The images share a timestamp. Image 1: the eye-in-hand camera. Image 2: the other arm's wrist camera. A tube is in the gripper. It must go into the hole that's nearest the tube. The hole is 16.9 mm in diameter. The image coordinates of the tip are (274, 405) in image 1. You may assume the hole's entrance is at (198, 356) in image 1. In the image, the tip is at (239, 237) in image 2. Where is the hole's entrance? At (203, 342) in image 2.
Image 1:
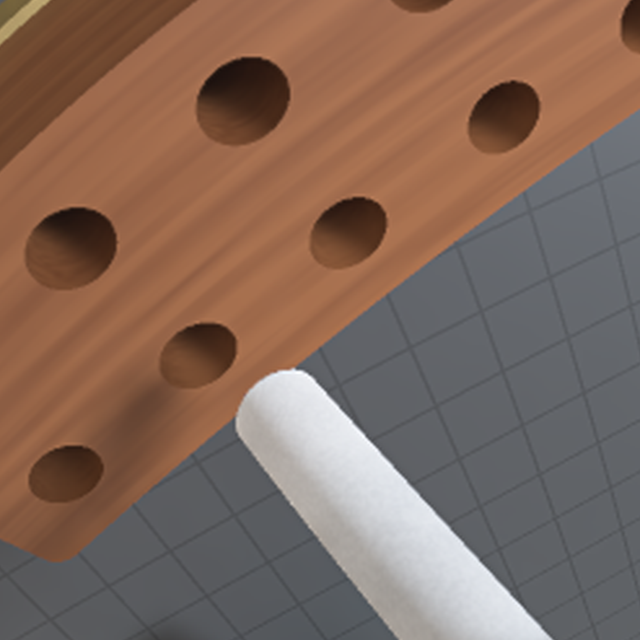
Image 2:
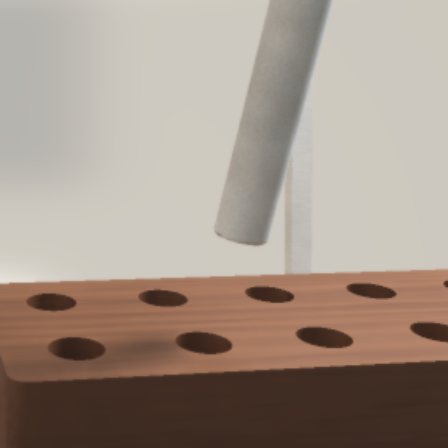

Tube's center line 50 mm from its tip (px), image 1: (443, 605)
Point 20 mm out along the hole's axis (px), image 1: (230, 420)
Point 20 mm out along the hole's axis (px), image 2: (210, 279)
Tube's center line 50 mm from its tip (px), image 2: (284, 63)
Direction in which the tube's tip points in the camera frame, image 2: [-0.16, 0.93, 0.34]
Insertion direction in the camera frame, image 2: [-0.03, 0.94, 0.34]
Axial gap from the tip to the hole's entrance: 30.4 mm
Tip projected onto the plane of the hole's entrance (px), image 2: (228, 333)
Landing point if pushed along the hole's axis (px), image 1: (220, 306)
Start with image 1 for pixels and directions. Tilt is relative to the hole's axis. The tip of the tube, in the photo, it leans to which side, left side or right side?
left
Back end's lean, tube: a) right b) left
a
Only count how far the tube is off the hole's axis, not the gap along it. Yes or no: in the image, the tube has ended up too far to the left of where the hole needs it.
No
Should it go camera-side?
No.
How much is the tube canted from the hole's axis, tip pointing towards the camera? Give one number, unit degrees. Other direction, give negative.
-0.9
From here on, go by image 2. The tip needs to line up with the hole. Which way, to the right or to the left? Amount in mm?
Left, 7.1 mm
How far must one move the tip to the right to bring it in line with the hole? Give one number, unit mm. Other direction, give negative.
-7.1
